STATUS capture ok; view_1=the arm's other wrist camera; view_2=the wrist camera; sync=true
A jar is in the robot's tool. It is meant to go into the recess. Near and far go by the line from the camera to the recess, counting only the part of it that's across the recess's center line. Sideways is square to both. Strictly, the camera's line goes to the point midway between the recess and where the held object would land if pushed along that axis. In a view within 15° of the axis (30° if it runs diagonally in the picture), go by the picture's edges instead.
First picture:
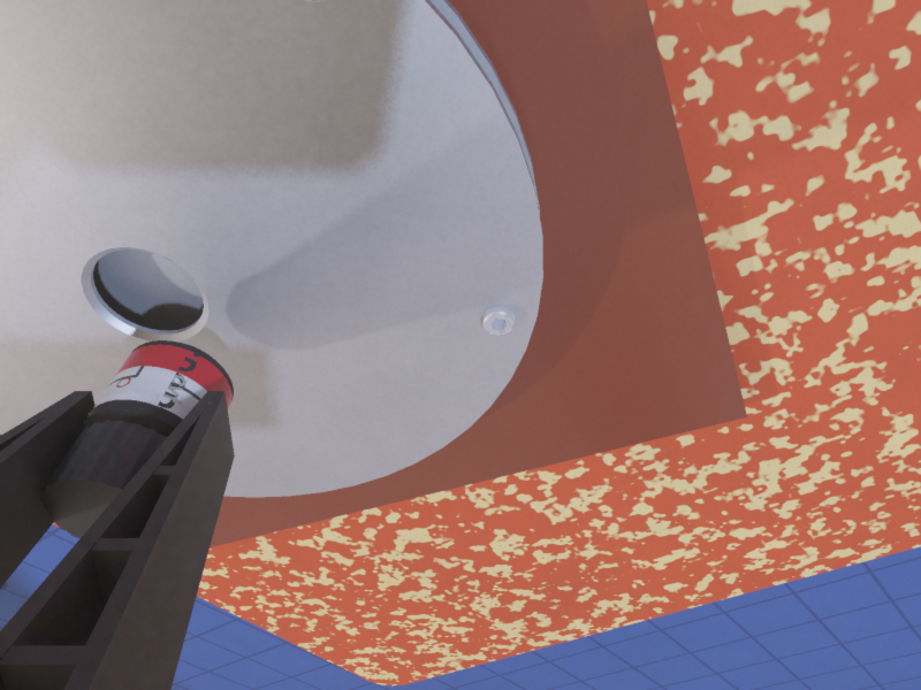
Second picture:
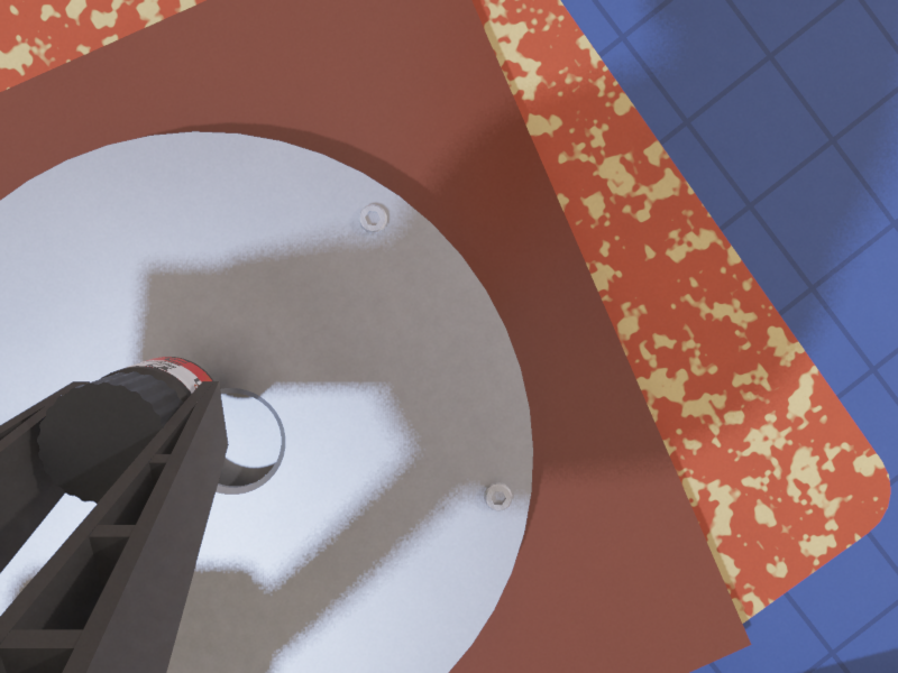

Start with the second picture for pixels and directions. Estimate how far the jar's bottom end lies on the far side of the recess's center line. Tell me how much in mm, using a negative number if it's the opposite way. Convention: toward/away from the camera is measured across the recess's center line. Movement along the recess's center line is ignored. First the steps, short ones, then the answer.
The second picture: leading end at (173, 404), recess at (231, 441)
The first picture: leading end at (184, 373), recess at (146, 297)
Let g be the gap along the axis, d the offset away from the second picture's camera, and s the offset downward in the second picture
s ≈ -12.9 mm
In the second picture it looks 5.3 mm out along the axis: 0.35 g + 0.93 d + 0.11 s = 5.3
In the first picture it looks 10.0 mm out along the axis: 0.72 g - 0.62 d - 0.3 s = 10.0
Solving: g = 11.1 mm, d = 3.0 mm
=> +3.0
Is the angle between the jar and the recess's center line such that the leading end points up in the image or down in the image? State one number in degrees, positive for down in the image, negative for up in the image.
-3
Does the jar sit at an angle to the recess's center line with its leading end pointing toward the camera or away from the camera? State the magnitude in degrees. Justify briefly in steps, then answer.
If it were straight, the jar would be seen about 23° from end-on
It's seen about 20° from end-on
Its tail end leans 23 - 20 = 3° toward the camera, so its leading end points away from the camera
=> 3° away
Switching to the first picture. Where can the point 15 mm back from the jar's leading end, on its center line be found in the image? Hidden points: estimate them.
(152, 430)
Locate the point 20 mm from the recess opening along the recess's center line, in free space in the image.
(105, 368)
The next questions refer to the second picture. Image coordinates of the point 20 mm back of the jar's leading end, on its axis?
(136, 425)
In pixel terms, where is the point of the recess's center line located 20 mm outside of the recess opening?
(200, 462)
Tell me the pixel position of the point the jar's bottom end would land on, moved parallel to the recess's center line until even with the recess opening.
(192, 397)
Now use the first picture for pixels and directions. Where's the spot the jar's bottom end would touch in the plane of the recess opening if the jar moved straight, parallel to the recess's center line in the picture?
(201, 335)
